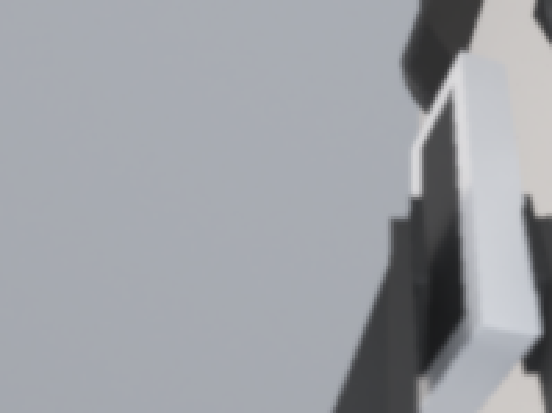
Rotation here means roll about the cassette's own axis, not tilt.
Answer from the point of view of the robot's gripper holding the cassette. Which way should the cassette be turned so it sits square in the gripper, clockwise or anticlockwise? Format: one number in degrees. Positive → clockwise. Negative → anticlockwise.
-19
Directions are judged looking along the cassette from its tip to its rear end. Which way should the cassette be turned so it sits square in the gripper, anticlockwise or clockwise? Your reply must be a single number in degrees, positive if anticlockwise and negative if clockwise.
-19
